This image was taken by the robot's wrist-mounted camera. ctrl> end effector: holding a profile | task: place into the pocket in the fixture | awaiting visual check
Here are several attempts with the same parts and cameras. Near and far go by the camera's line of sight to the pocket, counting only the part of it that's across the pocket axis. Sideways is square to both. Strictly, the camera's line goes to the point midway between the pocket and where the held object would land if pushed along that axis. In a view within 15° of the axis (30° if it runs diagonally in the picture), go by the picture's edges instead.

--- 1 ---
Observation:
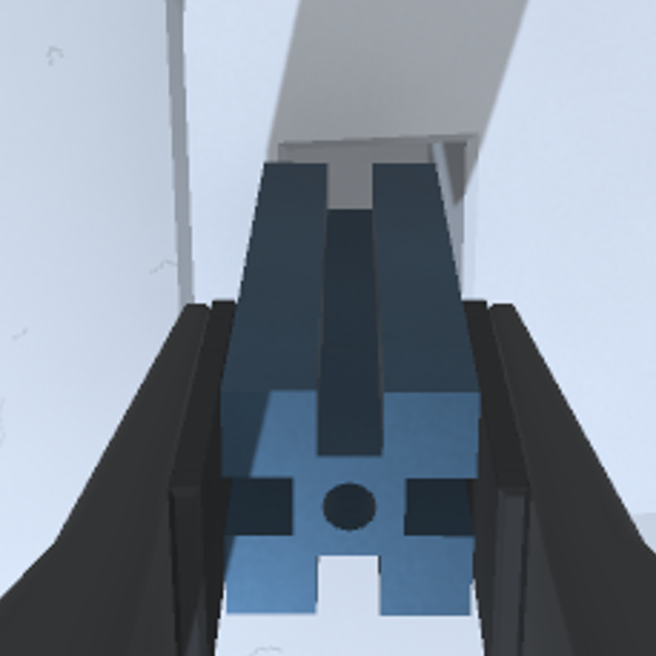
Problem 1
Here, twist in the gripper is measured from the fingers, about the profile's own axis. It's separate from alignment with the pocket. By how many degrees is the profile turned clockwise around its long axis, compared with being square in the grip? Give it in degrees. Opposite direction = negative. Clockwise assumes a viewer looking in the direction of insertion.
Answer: 0
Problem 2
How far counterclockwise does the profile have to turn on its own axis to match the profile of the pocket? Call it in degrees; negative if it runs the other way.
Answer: 0
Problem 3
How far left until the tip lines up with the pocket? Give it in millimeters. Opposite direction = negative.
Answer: -4.2

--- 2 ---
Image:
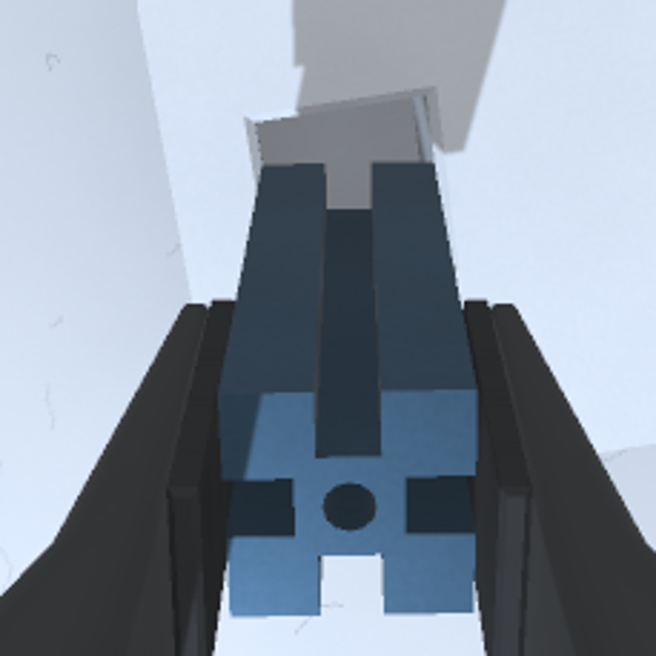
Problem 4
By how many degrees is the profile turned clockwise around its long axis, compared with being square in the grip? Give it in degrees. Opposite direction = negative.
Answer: -1
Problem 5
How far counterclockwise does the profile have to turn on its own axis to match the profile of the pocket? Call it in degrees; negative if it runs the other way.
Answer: 7
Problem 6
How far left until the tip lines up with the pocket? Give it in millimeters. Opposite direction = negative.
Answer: -2.4

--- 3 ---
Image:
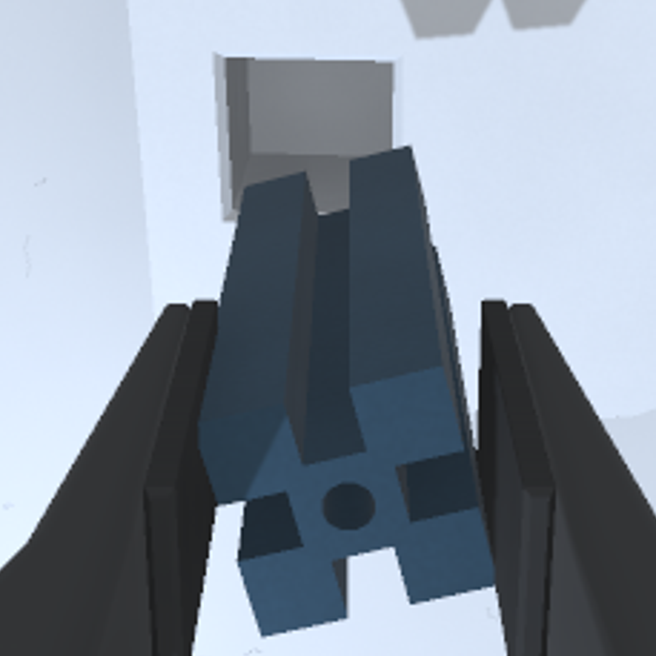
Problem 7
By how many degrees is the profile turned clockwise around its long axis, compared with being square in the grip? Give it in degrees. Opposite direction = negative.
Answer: -14
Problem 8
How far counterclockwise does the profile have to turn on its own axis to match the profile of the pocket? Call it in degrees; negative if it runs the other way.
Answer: -14
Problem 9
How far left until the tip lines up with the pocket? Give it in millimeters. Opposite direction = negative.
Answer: 7.6

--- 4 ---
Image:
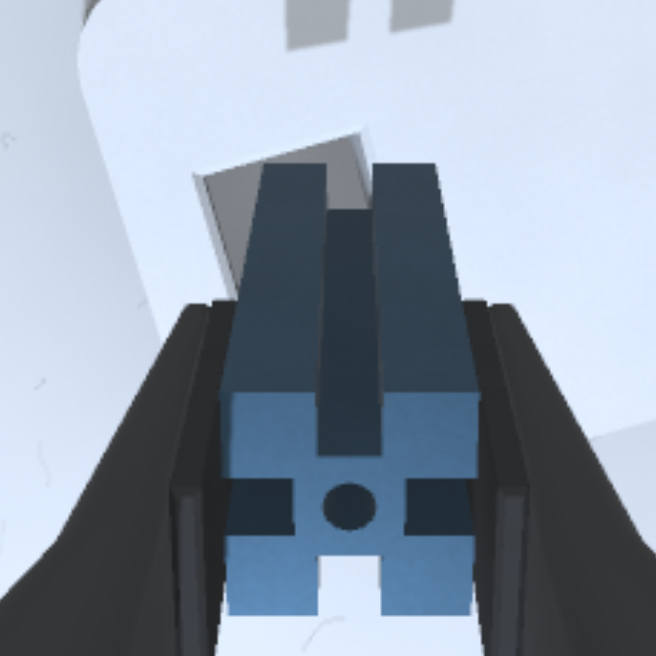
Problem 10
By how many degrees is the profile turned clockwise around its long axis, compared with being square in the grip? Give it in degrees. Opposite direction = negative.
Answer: 0
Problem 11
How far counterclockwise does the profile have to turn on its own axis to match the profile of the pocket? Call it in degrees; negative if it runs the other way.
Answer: 14
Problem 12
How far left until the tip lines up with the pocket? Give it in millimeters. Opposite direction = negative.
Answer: 4.7
